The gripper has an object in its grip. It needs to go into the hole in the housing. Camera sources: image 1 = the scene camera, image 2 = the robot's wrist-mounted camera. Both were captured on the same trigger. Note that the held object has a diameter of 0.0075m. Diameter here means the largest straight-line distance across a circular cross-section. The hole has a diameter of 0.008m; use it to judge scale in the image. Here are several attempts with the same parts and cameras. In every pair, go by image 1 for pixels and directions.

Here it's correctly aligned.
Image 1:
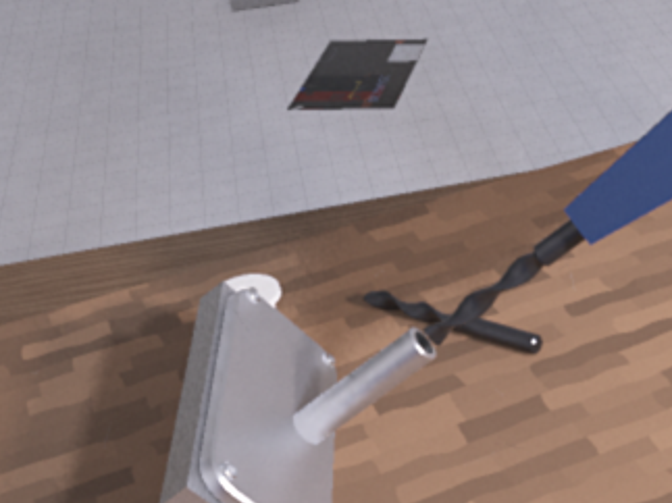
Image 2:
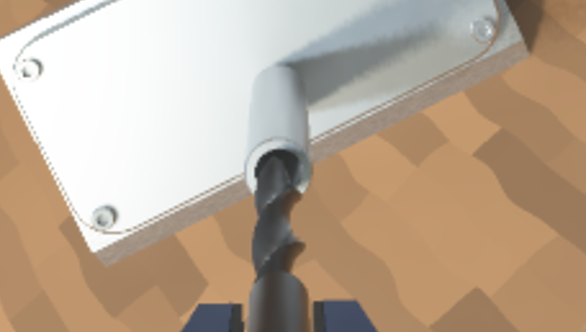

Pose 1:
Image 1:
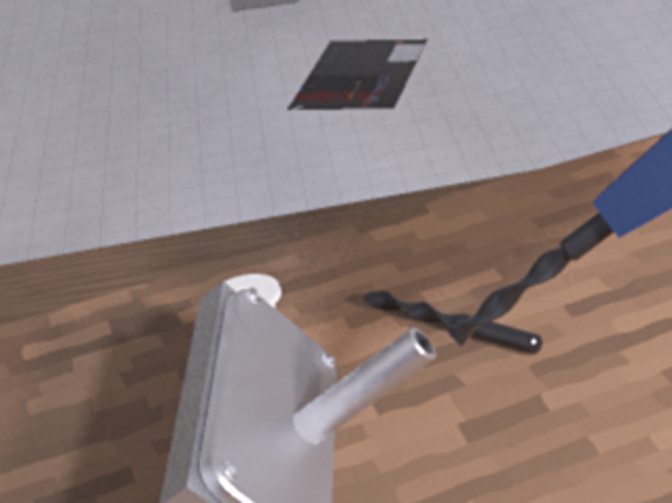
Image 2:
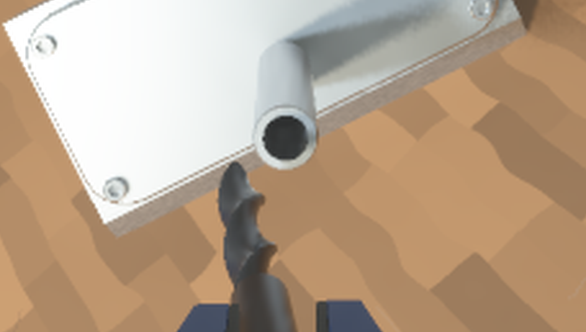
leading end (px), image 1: (453, 337)
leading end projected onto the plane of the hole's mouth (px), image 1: (424, 358)

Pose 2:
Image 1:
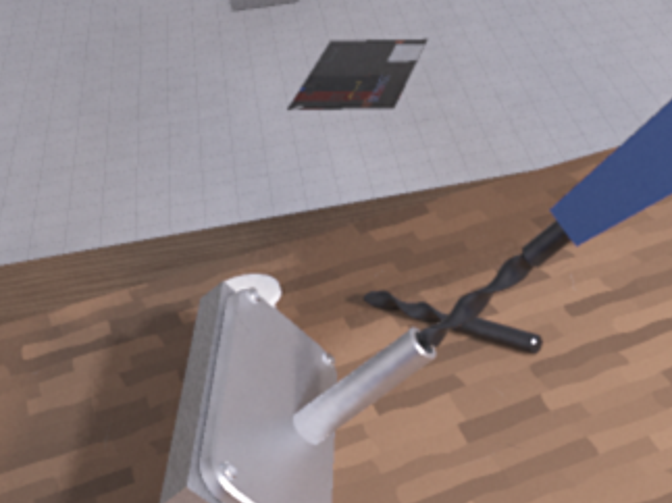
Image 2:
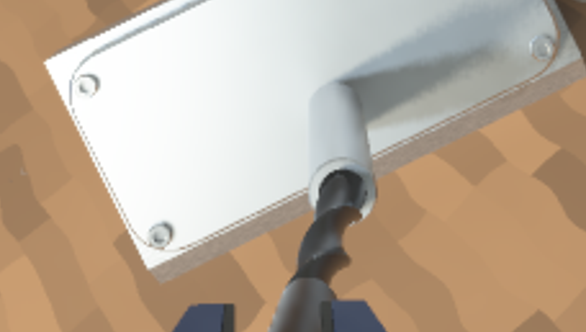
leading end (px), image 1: (428, 338)
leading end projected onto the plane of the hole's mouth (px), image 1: (423, 342)

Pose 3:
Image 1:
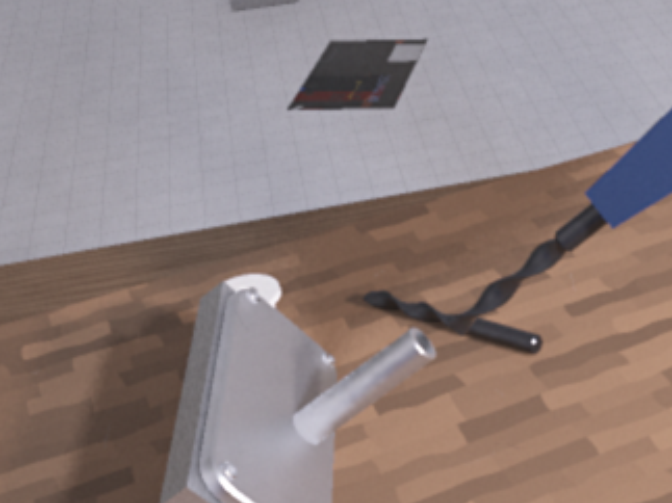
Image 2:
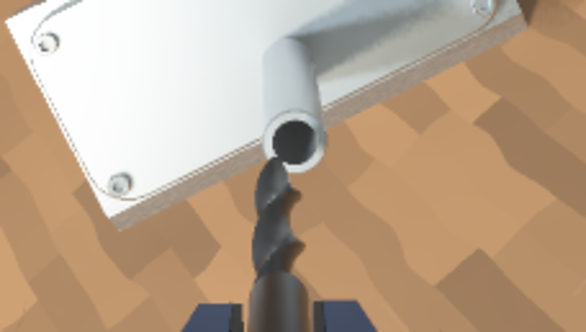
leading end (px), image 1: (454, 327)
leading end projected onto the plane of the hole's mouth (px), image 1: (424, 349)

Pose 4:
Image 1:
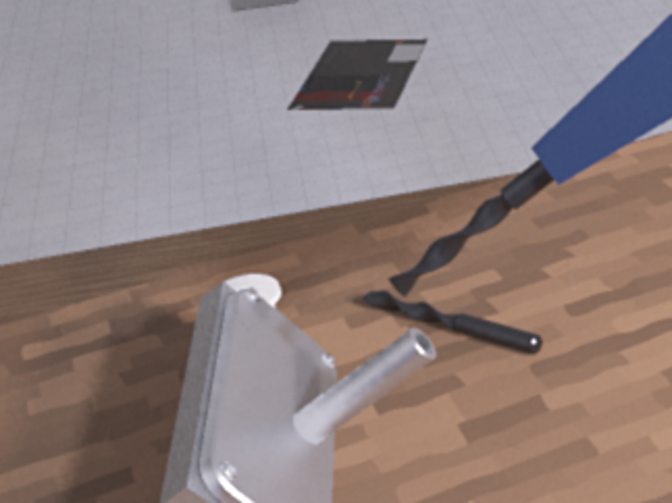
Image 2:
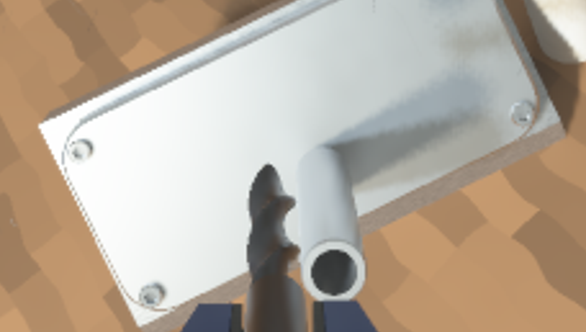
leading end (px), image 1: (396, 287)
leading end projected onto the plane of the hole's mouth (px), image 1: (376, 303)

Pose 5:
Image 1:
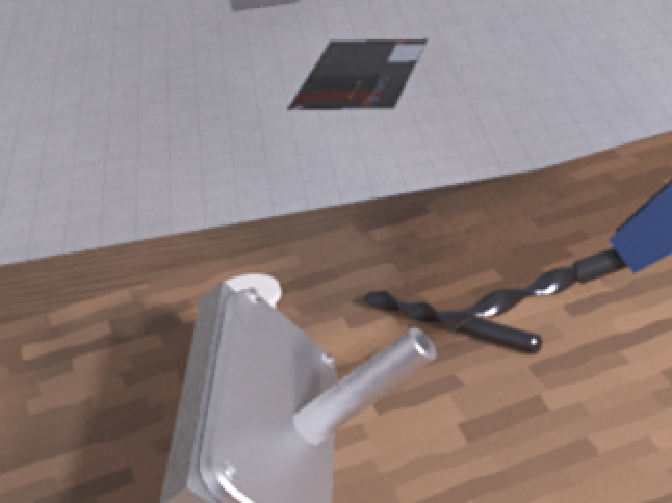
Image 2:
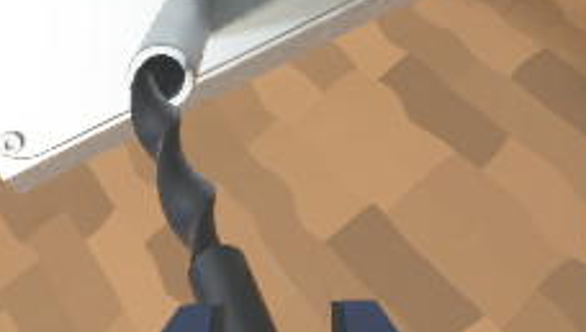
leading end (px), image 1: (444, 322)
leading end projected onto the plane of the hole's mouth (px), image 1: (419, 340)
